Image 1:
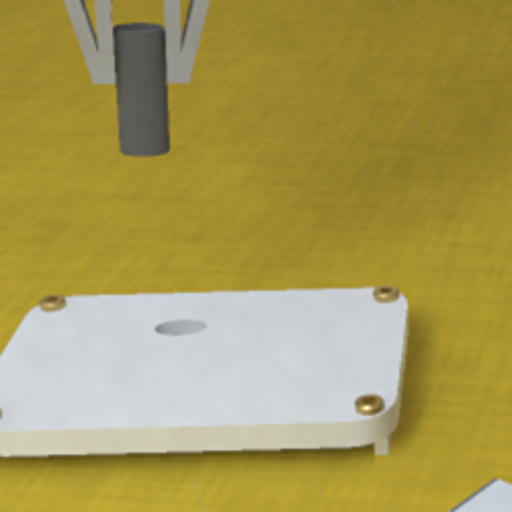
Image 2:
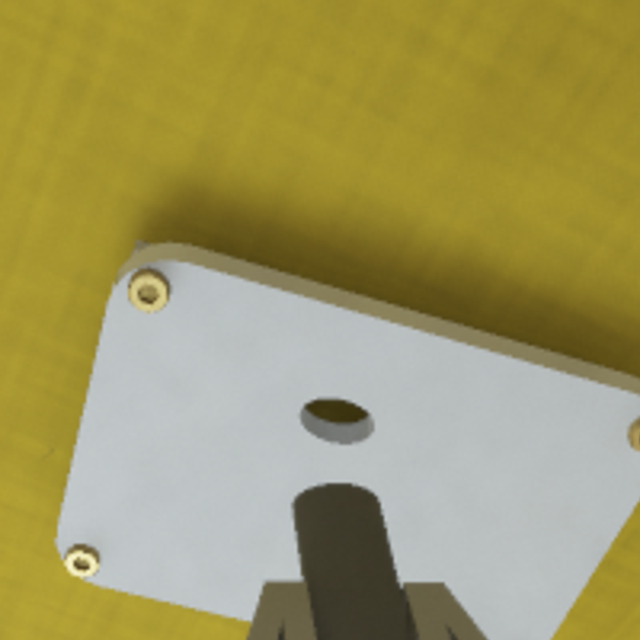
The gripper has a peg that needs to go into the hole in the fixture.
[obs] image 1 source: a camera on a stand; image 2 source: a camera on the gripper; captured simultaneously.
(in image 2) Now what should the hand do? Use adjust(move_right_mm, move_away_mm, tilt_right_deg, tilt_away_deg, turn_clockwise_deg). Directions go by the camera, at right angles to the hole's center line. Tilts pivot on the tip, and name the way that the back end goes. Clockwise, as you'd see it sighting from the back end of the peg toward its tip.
adjust(0.8, 12.7, -5, -2, 13)
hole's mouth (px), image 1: [180, 327]
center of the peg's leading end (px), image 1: [145, 151]
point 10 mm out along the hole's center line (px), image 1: [175, 290]
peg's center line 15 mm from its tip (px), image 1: [142, 90]
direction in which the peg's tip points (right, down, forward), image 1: [-0.06, 0.89, 0.45]
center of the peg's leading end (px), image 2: [335, 503]
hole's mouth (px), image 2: [337, 421]
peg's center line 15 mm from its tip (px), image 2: [350, 579]
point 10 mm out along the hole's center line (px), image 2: [339, 455]
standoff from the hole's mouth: 41 mm
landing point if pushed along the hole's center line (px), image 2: [328, 350]
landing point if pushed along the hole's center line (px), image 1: [167, 306]
